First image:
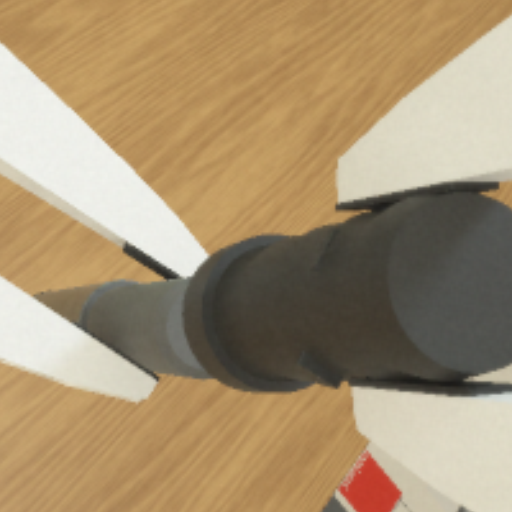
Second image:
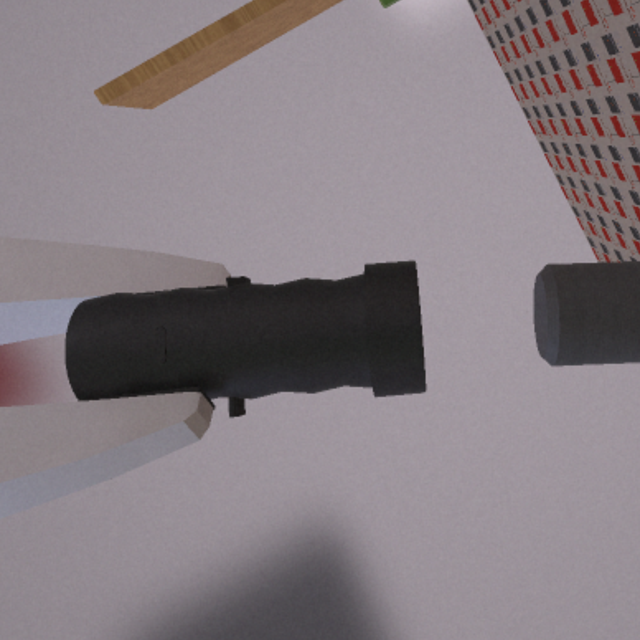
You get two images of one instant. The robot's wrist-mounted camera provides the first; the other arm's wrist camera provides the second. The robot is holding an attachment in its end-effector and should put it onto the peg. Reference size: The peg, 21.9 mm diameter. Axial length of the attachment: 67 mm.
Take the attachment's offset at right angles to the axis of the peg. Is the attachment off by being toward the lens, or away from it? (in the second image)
Toward the lens, 1.6 mm.
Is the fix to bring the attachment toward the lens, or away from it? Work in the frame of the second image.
Away from the lens, 1.6 mm.
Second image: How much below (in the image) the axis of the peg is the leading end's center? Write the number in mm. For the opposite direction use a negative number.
1.3
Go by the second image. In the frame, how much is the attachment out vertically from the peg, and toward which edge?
1.3 mm, toward the bottom edge
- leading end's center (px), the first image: (253, 316)
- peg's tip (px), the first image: (207, 327)
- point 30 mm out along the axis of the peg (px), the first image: (266, 327)
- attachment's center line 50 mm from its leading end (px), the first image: (397, 293)
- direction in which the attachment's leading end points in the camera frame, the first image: [-0.19, 0.14, 0.97]
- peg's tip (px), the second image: (540, 315)
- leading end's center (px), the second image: (420, 326)
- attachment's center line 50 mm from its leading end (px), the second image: (177, 346)
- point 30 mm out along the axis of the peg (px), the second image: (400, 320)
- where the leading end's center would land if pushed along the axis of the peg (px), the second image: (541, 321)
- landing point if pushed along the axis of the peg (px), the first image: (205, 317)
